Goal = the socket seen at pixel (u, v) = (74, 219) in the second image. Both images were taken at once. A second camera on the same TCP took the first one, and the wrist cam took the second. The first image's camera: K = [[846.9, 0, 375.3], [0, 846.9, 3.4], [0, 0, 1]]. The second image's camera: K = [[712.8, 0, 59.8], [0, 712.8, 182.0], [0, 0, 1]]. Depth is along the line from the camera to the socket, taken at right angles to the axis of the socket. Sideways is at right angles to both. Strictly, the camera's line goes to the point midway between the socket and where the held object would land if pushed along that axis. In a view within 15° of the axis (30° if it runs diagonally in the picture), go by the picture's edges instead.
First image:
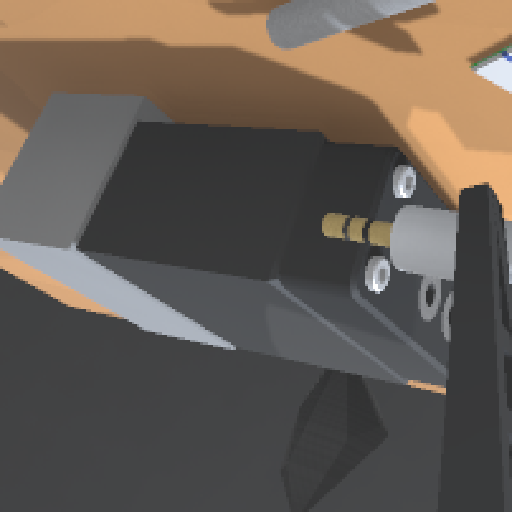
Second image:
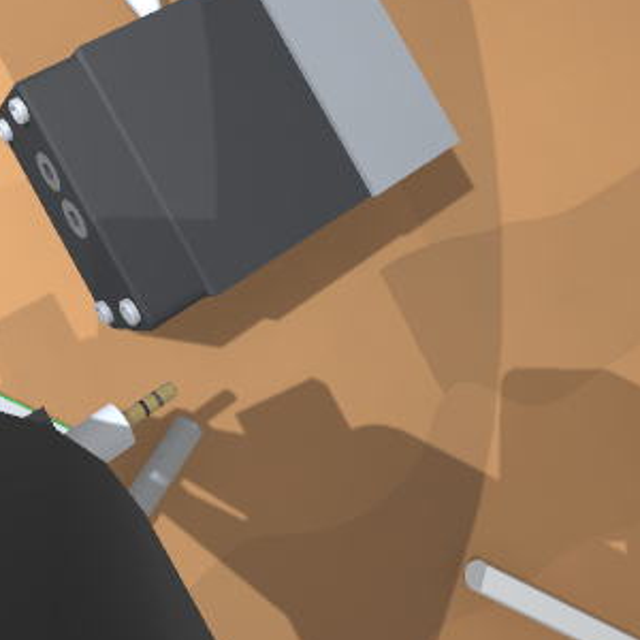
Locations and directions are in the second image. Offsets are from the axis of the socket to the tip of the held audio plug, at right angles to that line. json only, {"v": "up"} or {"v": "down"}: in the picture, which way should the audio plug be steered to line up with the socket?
{"v": "up"}
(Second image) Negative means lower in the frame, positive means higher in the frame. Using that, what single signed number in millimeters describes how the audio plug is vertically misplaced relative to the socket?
-42 mm
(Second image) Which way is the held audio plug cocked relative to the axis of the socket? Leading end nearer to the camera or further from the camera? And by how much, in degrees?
further, 2.3°
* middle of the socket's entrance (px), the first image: (430, 294)
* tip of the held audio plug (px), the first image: (325, 223)
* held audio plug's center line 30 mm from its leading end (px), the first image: (508, 255)
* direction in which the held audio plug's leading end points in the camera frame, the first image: [-0.86, -0.01, 0.51]
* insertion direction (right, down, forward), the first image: [-0.87, 0.03, 0.50]
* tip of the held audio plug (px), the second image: (173, 387)
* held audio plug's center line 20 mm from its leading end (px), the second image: (97, 439)
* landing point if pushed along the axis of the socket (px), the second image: (174, 387)
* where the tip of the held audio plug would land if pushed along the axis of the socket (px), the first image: (324, 223)
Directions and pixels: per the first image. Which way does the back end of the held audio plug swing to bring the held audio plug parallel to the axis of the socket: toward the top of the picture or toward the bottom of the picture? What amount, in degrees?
up, 2.3°
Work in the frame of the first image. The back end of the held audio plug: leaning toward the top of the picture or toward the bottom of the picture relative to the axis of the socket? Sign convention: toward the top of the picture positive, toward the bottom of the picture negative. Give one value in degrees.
-2.3
